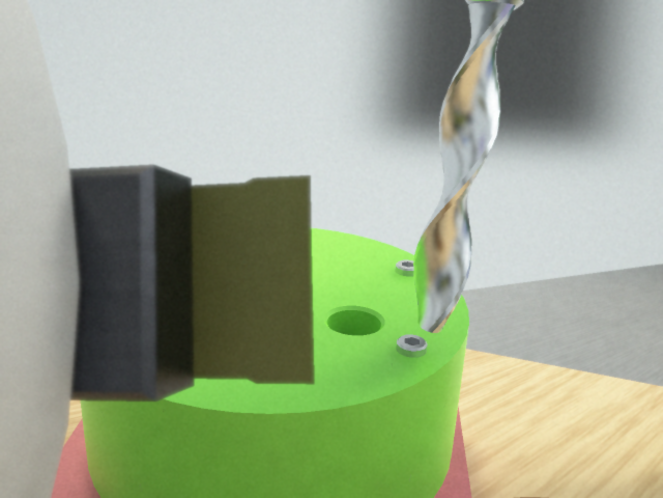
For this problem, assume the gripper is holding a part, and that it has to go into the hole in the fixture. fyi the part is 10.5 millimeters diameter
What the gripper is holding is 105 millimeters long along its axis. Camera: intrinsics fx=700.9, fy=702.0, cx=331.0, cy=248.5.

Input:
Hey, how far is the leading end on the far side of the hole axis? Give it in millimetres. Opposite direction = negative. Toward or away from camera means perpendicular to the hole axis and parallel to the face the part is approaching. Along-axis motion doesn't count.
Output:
-8.4

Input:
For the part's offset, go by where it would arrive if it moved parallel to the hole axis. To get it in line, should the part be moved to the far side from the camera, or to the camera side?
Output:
To the far side from the camera, 8.4 mm.

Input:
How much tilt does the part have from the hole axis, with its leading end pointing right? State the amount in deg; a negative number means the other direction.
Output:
-5

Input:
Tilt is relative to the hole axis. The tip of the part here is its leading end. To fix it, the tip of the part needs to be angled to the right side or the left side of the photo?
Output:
It needs to be angled to the right side.

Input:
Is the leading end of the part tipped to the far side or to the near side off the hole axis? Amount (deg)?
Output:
Near side, 12 degrees

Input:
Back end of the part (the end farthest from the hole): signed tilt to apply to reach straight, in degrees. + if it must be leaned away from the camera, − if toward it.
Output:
-12°
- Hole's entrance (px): [354, 320]
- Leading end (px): [430, 324]
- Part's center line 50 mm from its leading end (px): [482, 52]
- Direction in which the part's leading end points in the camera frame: [-0.15, 0.97, 0.20]
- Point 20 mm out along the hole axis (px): [359, 229]
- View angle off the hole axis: 61 degrees
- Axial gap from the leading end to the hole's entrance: 5.3 mm
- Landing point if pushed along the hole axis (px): [427, 348]
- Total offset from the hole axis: 17.1 mm
